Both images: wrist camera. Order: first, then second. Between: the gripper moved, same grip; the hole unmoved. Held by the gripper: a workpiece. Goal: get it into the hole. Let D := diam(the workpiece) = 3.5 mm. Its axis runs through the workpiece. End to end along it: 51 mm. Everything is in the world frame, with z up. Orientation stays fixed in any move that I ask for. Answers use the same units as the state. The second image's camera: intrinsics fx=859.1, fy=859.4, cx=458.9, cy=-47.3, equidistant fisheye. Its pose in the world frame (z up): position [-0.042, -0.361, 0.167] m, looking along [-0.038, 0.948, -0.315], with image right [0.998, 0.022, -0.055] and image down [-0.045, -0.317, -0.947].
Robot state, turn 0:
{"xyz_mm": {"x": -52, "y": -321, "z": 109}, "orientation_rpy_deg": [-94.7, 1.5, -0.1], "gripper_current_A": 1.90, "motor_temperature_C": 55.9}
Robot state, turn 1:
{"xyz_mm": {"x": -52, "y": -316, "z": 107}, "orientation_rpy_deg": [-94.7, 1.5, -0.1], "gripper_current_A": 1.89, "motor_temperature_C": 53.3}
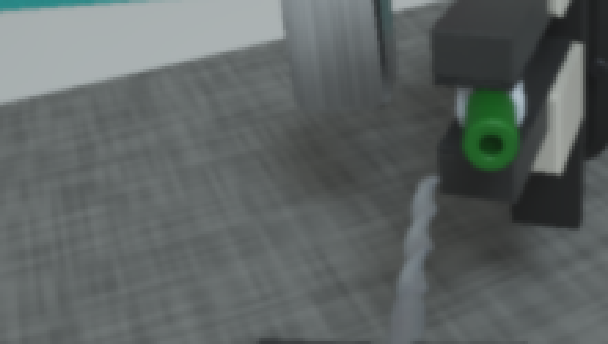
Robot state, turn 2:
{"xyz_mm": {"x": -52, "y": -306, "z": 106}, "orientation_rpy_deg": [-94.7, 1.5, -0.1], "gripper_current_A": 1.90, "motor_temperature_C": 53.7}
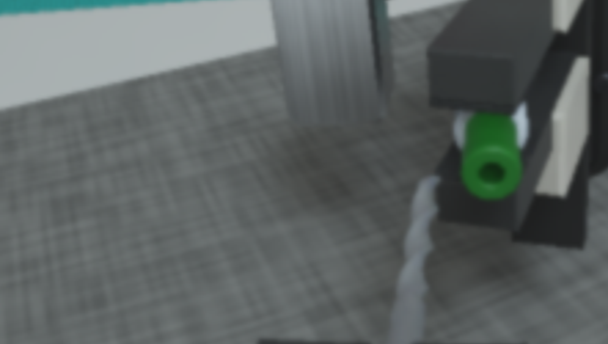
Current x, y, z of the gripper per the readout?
{"x": -52, "y": -306, "z": 106}
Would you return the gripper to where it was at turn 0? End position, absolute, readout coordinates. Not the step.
{"x": -52, "y": -321, "z": 109}
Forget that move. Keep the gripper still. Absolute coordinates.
{"x": -52, "y": -306, "z": 106}
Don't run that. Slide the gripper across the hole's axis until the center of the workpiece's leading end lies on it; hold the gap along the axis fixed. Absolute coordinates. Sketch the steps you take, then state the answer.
Now at {"x": -52, "y": -306, "z": 106}
Move by {"x": 8, "y": 0, "z": -4}
x: -52 + 8 = -44
y: -306 + 0 = -306
z: 106 - 4 = 102
=> {"x": -44, "y": -306, "z": 102}
